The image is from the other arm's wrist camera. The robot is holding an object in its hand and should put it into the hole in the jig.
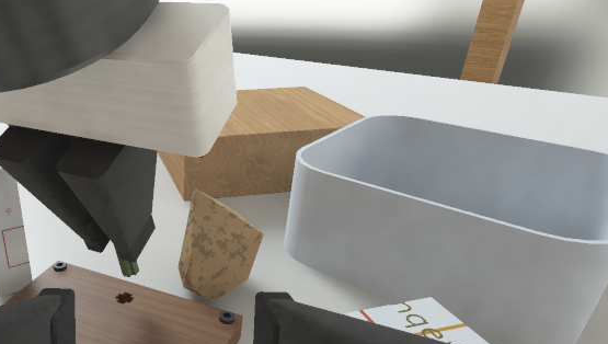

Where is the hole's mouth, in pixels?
(124, 297)
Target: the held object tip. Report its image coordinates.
(130, 271)
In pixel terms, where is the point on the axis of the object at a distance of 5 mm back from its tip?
(128, 263)
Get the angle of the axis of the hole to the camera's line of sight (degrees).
53
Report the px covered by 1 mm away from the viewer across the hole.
1.3
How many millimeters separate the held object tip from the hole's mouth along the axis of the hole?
14 mm
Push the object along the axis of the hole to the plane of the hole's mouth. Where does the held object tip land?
(131, 297)
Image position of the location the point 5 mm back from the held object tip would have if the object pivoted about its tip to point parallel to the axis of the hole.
(130, 262)
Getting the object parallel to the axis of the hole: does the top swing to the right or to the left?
right
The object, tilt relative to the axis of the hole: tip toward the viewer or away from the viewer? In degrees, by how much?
2° away
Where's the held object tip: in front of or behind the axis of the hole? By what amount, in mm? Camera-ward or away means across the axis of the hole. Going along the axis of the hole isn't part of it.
0 mm
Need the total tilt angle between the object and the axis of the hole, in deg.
11
